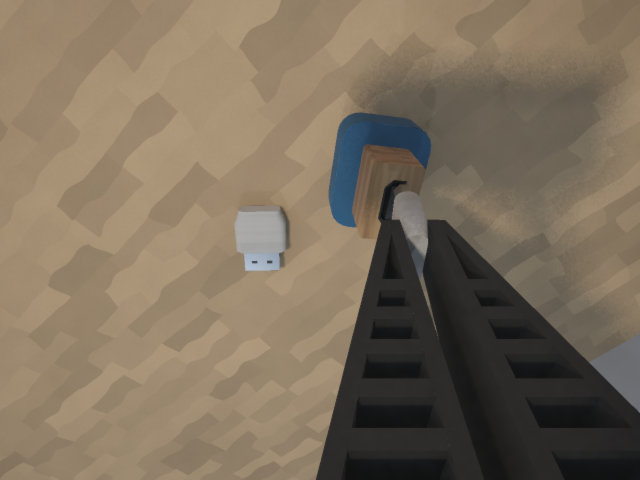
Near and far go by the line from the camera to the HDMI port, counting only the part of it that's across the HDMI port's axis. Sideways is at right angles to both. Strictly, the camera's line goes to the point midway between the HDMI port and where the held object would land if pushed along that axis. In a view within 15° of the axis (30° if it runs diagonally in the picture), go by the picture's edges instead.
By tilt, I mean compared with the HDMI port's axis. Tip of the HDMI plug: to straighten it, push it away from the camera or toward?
Away
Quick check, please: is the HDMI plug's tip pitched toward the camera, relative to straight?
Yes
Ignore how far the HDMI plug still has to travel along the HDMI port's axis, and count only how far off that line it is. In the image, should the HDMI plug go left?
Yes
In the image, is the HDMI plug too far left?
No
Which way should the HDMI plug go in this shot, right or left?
It should go left.
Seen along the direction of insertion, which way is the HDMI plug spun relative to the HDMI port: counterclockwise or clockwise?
It's spun counterclockwise.
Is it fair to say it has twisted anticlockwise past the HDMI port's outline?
Yes
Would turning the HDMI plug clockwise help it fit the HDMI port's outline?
Yes.
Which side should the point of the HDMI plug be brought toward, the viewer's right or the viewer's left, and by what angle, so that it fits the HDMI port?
The viewer's left, 7°
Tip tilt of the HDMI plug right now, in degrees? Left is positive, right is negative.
-7°
